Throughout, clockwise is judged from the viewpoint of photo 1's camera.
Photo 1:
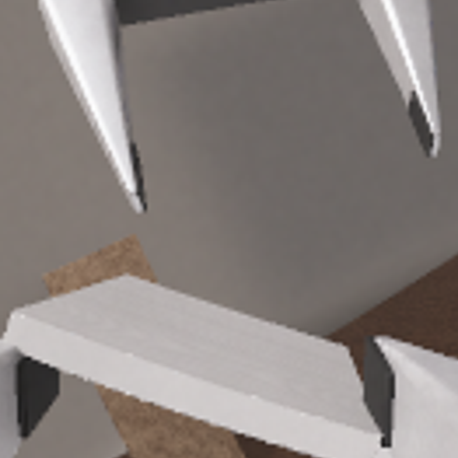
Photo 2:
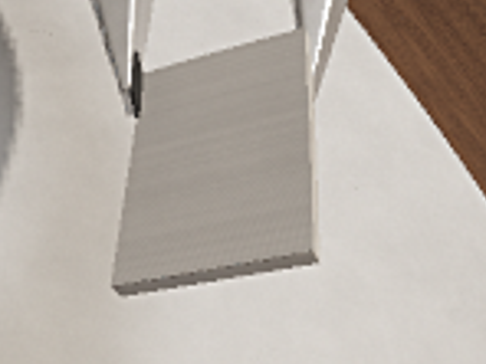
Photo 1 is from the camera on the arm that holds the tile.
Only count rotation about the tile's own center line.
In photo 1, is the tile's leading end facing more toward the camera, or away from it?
Away
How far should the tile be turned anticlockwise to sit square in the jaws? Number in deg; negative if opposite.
17
